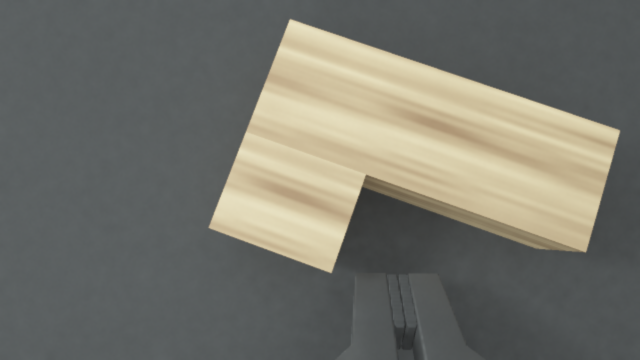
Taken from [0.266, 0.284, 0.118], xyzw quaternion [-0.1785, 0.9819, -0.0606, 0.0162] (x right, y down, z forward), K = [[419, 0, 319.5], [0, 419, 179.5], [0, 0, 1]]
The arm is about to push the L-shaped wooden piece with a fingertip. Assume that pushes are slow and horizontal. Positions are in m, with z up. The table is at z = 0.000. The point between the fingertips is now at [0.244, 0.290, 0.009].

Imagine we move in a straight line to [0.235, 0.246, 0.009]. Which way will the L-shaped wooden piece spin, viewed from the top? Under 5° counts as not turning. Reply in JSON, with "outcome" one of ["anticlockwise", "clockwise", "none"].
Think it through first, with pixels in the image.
The push goes from [395, 286] to [482, 138].
In the image, it goes mostly up.
The center of mass is at [392, 155].
The push's line passes right of the center of mass.
Pushing up, right of the center of mass, turns it counterclockwise.
Answer: {"outcome": "anticlockwise"}
